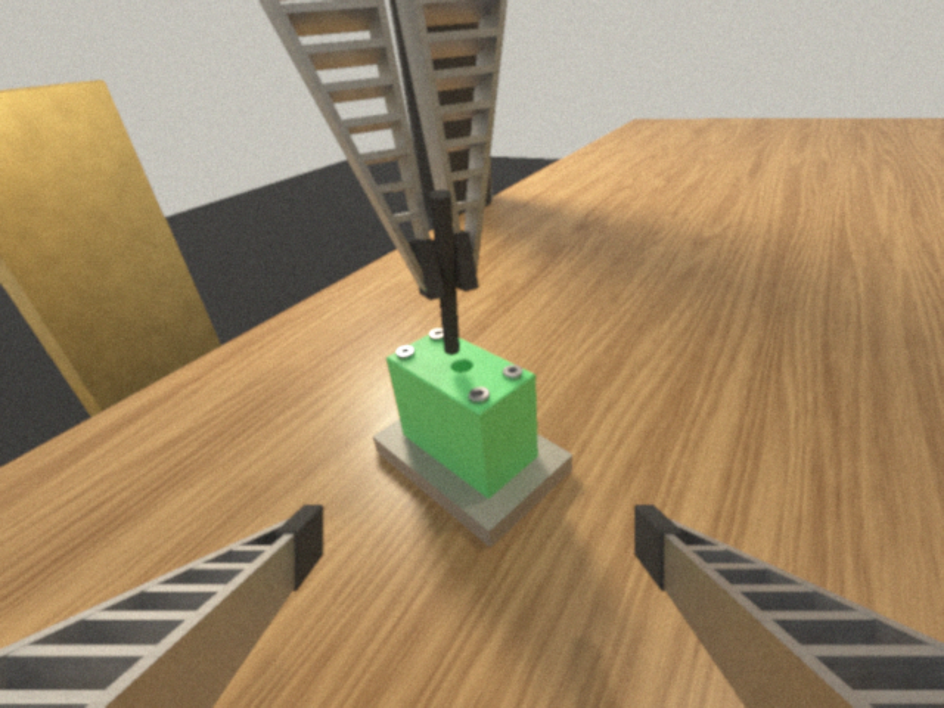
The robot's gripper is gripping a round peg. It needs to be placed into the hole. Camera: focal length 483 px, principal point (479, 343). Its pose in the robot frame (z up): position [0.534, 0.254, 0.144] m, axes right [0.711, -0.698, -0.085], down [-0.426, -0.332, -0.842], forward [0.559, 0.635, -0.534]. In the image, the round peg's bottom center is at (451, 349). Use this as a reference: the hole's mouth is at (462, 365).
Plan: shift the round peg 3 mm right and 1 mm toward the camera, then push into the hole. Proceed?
Not yet. Tilt the round peg's back end 3° left and 9° away from the camera, pivoting on its bottom. Then make that move, and push it straight in.

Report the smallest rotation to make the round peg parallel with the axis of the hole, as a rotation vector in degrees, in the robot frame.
[-9, 3, 0]

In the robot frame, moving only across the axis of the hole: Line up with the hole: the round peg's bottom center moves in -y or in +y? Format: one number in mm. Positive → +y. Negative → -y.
-3

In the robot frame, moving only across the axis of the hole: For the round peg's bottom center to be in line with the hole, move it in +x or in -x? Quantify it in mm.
1 mm +x

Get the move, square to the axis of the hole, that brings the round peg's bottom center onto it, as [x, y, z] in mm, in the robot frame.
[1.4, -2.6, 0.0]
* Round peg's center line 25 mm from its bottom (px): (447, 290)
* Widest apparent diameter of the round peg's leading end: 17 px
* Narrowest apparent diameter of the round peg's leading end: 11 px
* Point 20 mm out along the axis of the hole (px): (455, 316)
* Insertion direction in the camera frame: [0.08, 0.84, 0.53]
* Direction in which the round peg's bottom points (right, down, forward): [0.02, 0.75, 0.66]
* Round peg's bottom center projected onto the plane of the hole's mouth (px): (454, 364)
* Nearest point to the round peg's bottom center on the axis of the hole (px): (460, 350)
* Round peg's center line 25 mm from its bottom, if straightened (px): (442, 284)
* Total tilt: 9°
